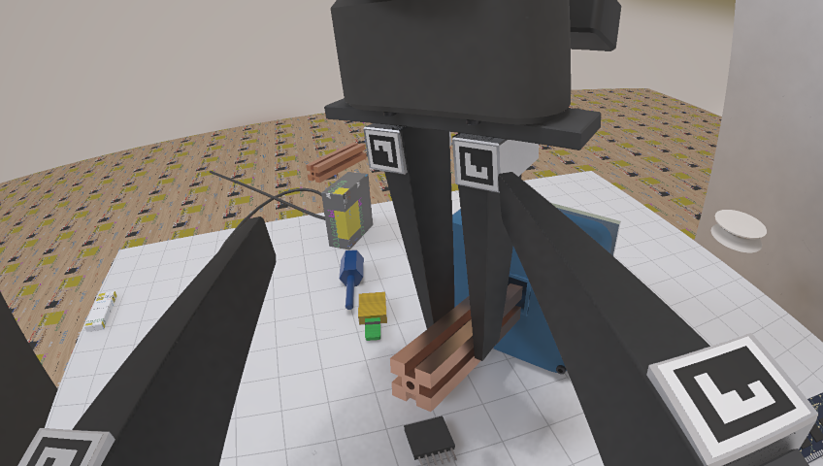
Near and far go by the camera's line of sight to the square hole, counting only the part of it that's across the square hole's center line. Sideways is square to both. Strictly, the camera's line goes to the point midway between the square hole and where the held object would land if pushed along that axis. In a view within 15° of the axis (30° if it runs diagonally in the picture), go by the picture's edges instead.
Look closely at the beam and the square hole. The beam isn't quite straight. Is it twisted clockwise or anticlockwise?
anticlockwise
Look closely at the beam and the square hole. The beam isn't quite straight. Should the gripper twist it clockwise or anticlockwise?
clockwise
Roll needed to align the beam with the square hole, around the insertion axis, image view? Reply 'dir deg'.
cw 5
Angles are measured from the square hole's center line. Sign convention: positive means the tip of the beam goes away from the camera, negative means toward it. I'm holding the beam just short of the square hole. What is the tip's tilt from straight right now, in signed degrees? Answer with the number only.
8
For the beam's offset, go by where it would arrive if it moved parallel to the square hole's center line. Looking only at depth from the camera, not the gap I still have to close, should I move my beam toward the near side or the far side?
Toward the near side.
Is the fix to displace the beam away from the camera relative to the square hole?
No
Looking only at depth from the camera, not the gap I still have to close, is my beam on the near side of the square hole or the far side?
It's on the far side.
